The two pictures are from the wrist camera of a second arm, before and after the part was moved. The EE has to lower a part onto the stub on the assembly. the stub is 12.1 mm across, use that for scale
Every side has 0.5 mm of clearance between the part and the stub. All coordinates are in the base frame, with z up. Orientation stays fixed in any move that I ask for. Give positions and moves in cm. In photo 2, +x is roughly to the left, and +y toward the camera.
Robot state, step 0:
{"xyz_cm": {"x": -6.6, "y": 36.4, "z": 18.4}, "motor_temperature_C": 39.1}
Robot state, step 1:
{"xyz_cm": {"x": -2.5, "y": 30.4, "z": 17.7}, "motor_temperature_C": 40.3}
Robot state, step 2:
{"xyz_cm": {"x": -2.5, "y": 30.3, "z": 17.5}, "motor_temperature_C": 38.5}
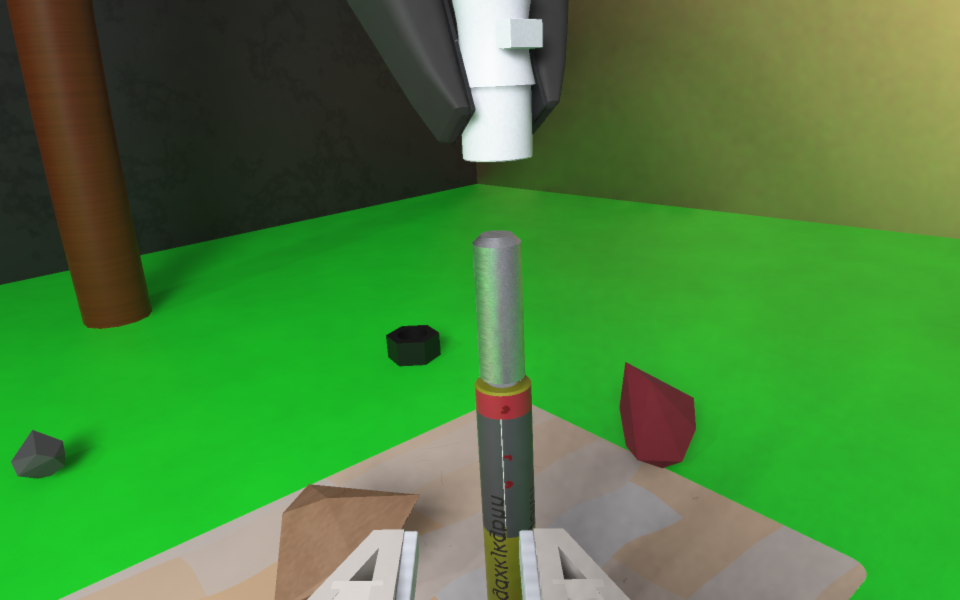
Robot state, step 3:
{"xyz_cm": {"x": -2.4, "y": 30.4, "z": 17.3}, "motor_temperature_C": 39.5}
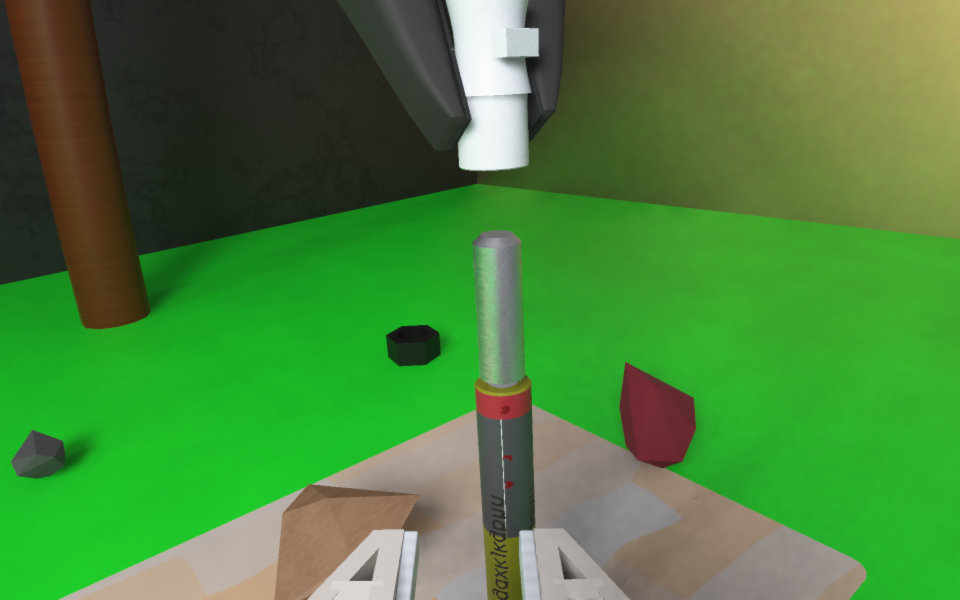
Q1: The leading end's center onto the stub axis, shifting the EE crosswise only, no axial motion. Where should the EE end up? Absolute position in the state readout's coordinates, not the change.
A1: {"x": -2.4, "y": 30.4, "z": 17.3}

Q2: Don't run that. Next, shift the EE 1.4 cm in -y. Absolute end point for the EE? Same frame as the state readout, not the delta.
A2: {"x": -2.4, "y": 29.0, "z": 17.3}
